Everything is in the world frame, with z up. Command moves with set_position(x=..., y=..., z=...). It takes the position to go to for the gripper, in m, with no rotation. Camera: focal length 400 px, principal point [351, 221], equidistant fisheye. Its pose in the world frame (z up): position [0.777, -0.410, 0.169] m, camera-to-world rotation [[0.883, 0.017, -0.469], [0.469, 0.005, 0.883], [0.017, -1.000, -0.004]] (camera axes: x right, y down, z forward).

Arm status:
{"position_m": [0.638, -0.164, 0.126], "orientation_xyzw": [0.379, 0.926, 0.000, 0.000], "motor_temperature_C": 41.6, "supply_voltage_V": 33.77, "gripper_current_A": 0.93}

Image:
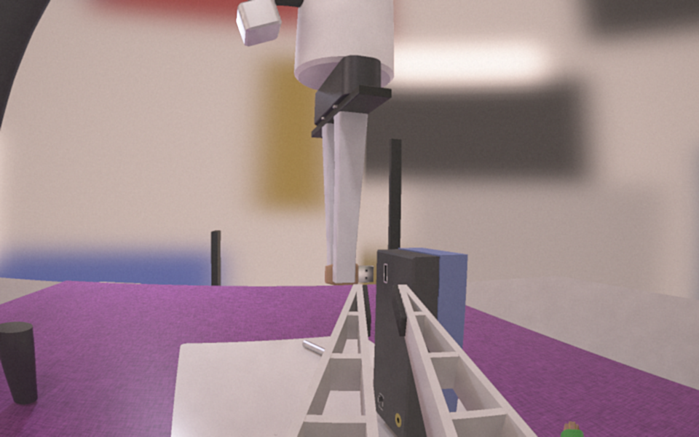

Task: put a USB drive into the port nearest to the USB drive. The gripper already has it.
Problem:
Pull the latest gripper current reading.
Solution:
0.93 A
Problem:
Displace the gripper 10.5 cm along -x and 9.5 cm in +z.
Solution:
set_position(x=0.533, y=-0.164, z=0.221)
